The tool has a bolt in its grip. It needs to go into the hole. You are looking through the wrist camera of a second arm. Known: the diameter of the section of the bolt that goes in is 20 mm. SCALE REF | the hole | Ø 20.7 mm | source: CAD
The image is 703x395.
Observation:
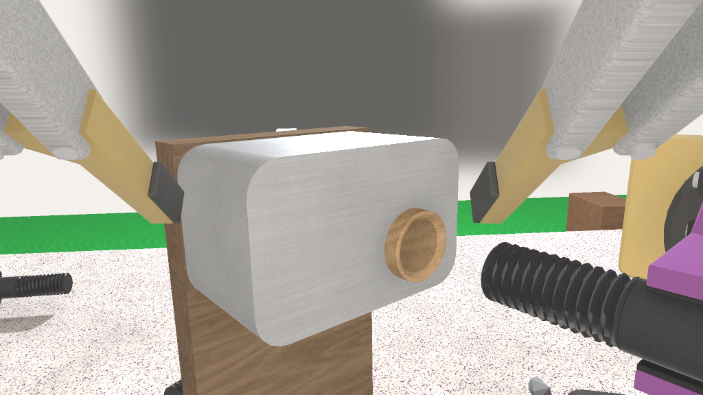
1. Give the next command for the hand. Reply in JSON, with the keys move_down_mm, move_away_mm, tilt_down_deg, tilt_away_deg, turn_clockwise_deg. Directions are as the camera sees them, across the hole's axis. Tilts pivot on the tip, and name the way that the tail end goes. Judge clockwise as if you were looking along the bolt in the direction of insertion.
{"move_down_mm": -0.1, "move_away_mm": 0.2, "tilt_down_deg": -1, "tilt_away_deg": 0, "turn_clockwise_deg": 0}
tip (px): (497, 270)
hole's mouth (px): (423, 247)
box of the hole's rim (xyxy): [403, 219, 441, 273]
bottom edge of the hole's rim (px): (415, 273)
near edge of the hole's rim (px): (405, 241)
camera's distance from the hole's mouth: 18.1 cm
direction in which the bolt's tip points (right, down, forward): [-0.63, -0.17, 0.76]
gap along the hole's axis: 32.2 mm
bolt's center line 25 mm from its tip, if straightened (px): (575, 294)
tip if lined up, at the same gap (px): (498, 270)
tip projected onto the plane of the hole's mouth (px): (422, 247)
